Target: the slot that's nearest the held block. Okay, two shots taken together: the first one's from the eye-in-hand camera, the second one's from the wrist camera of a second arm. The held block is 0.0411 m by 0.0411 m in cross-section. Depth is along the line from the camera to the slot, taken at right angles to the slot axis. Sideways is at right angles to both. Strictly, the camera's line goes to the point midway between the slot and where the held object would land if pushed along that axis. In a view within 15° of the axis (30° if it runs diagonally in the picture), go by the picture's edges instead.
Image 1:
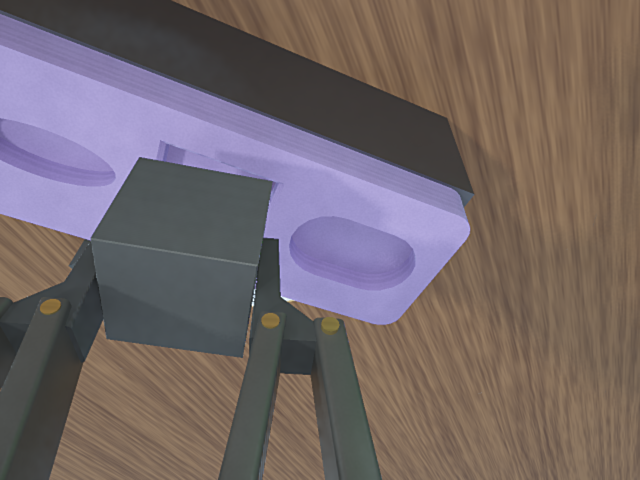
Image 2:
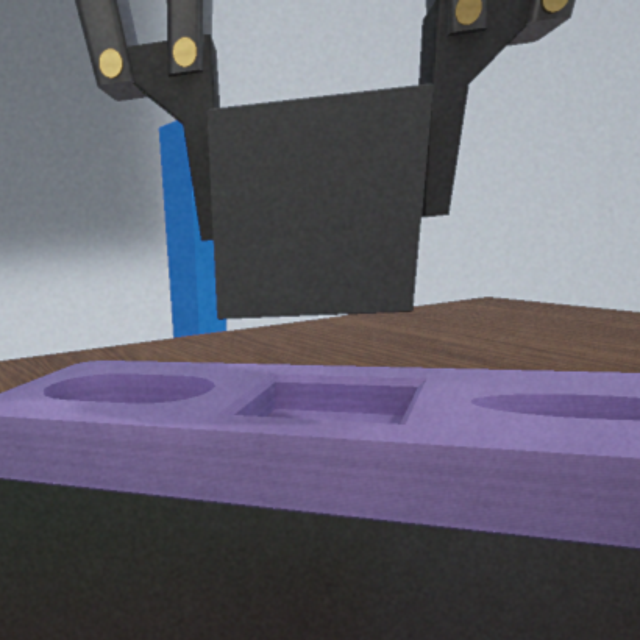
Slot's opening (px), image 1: [209, 208]
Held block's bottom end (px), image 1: [204, 219]
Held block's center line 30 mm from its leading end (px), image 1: [183, 283]
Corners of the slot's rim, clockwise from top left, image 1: [164, 146], [278, 186], [246, 260], [146, 229]
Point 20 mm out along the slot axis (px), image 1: [198, 241]
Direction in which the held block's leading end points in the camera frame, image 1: [0.02, -0.66, 0.75]
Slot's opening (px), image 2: [328, 395]
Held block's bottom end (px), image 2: [316, 302]
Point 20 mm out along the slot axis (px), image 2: [331, 320]
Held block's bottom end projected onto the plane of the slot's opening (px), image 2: [313, 412]
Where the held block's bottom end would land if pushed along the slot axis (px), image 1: [219, 174]
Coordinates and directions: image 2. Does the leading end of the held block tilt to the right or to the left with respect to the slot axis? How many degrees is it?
0°
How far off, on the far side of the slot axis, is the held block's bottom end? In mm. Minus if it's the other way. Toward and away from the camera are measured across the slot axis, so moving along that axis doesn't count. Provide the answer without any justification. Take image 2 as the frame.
-17.6
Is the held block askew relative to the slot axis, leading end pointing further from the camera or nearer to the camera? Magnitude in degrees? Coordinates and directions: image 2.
Further, 1°
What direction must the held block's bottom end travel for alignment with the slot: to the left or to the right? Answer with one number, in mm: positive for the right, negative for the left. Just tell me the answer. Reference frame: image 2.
+3.8
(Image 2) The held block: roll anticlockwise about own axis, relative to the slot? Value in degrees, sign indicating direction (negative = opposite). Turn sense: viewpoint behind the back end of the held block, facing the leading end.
+11
